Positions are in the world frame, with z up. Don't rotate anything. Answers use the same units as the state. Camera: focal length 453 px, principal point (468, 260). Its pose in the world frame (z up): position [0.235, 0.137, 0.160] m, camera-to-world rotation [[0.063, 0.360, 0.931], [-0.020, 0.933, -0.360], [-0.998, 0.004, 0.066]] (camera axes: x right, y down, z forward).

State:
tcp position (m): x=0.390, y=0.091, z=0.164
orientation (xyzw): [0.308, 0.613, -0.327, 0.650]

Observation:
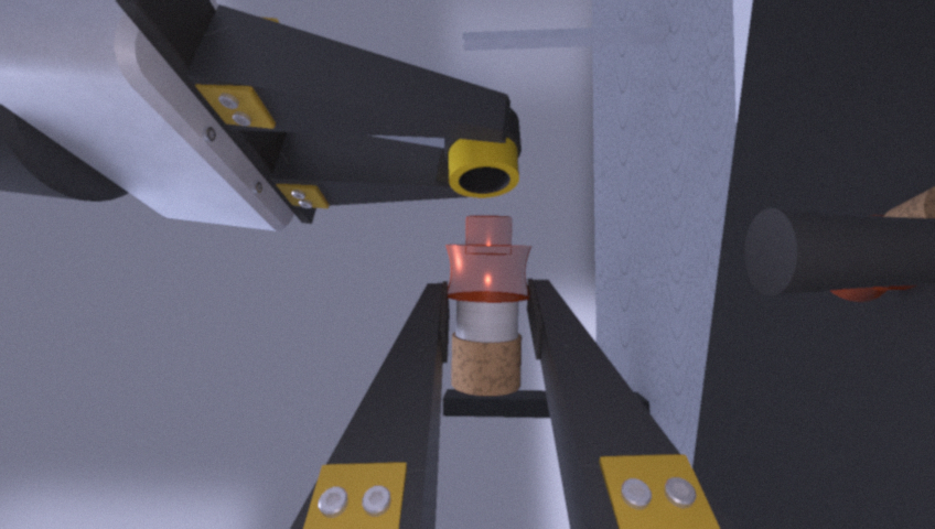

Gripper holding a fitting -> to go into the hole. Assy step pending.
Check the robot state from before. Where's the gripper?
x=0.390, y=0.091, z=0.164

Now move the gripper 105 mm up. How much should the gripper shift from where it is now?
x=0.000, y=0.000, z=0.105

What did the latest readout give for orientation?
[0.308, 0.613, -0.327, 0.650]

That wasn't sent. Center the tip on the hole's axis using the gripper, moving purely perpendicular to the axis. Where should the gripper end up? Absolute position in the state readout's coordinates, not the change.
x=0.386, y=0.091, z=0.165
